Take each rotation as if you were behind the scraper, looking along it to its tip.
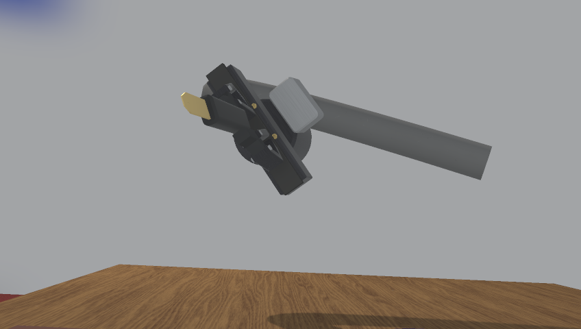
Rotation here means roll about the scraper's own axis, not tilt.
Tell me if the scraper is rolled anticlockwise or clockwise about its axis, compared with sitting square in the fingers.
anticlockwise
